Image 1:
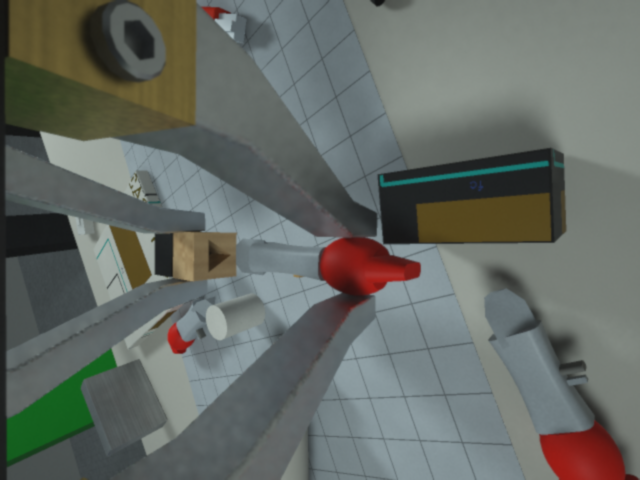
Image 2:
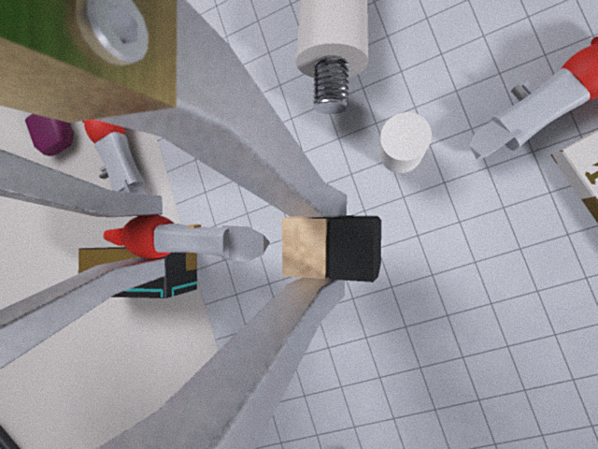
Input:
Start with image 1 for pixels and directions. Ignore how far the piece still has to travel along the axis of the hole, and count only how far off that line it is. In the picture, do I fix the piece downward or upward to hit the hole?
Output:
Fix it downward in the picture.
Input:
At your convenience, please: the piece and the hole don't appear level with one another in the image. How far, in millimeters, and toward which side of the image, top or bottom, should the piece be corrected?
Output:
Toward the bottom, 1.4 mm
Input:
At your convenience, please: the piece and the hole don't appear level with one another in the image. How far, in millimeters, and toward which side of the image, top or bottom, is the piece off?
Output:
Toward the top, 1.4 mm
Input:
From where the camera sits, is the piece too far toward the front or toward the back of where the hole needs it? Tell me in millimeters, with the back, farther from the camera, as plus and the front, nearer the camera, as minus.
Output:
+2.9 mm
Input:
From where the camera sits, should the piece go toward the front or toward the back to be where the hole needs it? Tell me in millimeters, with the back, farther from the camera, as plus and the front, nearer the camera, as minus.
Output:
-2.9 mm
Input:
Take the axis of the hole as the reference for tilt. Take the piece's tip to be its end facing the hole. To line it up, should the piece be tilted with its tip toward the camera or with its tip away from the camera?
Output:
Tilt it 2° with its tip away from the camera.
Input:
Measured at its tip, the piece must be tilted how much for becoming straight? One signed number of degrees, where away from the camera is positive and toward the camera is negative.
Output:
+2°
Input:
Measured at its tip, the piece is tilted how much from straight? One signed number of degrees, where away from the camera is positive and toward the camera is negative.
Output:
-2°
